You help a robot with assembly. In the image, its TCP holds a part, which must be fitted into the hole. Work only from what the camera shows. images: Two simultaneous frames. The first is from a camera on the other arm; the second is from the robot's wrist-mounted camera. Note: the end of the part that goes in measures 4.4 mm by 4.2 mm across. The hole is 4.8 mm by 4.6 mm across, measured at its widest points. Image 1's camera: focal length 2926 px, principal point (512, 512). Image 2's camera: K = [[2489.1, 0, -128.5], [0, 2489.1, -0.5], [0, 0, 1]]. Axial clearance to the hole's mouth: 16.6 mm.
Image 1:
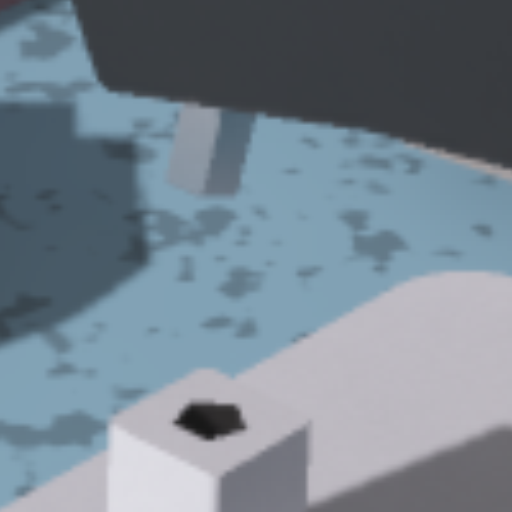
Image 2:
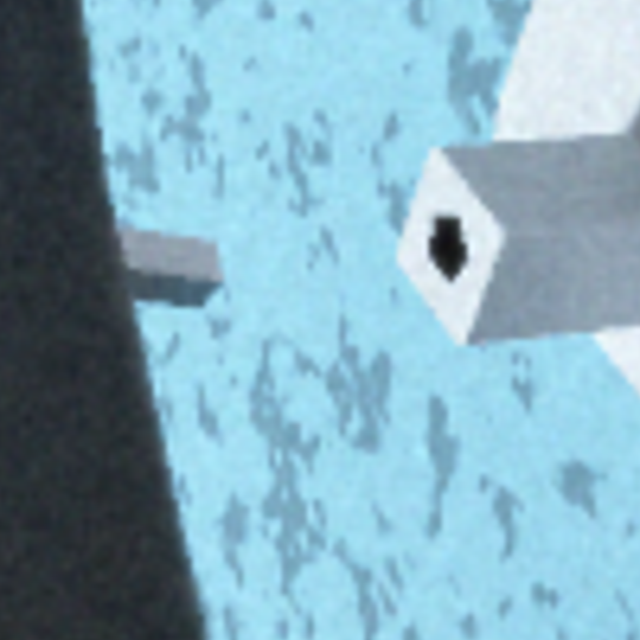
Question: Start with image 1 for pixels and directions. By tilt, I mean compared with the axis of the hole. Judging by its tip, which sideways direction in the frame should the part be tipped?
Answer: Right

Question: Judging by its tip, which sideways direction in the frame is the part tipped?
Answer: Left

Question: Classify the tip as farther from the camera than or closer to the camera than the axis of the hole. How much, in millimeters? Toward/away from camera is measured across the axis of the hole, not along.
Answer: 0 mm

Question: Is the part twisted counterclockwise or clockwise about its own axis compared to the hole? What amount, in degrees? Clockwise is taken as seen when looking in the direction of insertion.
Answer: 7° counterclockwise

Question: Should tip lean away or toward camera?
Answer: away

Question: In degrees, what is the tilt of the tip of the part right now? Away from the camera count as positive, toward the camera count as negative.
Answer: -11°
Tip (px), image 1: (199, 187)
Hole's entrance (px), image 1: (210, 420)
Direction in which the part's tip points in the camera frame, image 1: [-0.26, 0.90, 0.36]
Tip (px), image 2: (203, 272)
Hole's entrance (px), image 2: (447, 246)
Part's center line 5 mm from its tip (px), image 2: (137, 262)
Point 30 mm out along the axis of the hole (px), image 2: (9, 285)
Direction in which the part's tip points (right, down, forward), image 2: [0.87, 0.17, 0.47]
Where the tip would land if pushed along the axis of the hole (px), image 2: (438, 250)
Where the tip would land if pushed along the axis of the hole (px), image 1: (192, 421)
